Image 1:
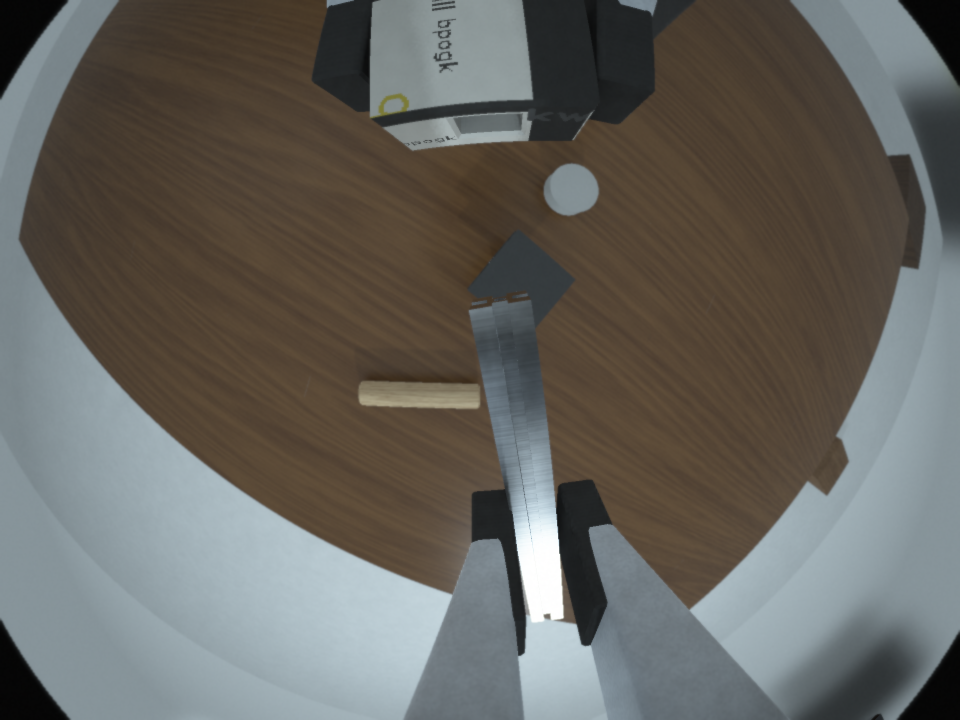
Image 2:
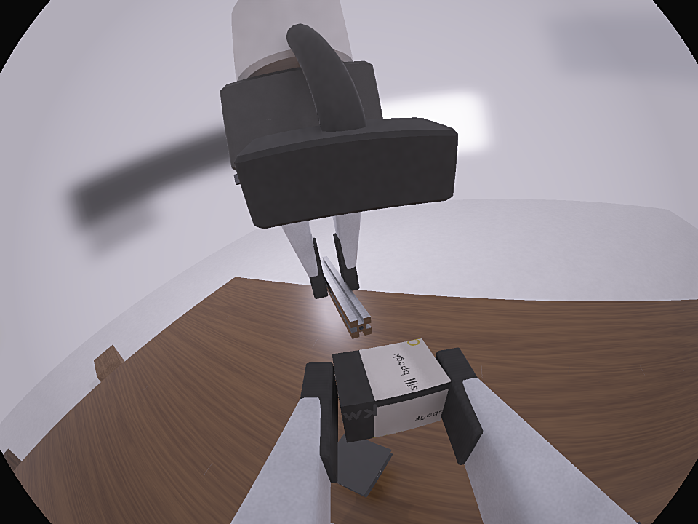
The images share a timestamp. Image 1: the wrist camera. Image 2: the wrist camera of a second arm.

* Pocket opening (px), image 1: [489, 126]
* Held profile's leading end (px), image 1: [499, 299]
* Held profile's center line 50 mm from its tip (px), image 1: [533, 511]
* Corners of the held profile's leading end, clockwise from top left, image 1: [472, 299], [525, 290], [530, 299], [468, 310]
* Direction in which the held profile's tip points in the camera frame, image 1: [-0.18, -0.93, -0.33]
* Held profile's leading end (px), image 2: [361, 327]
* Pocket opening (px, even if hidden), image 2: [377, 365]
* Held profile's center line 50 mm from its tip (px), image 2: [336, 286]
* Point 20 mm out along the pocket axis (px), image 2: [365, 335]
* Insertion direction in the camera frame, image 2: [0.16, 0.31, -0.94]
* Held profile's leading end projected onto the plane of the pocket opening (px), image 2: [377, 370]
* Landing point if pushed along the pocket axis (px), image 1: [490, 130]
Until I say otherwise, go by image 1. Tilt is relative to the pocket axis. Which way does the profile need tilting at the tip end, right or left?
Right
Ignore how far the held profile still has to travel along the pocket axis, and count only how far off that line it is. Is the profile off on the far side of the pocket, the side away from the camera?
Yes
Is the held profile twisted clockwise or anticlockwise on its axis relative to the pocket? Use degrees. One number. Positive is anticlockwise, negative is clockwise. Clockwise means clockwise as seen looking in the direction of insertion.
-2
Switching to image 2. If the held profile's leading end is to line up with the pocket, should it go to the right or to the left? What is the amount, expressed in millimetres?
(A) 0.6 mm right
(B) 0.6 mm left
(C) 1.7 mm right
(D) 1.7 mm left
A
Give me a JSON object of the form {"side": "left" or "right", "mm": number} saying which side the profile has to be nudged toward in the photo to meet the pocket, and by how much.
{"side": "right", "mm": 0.6}
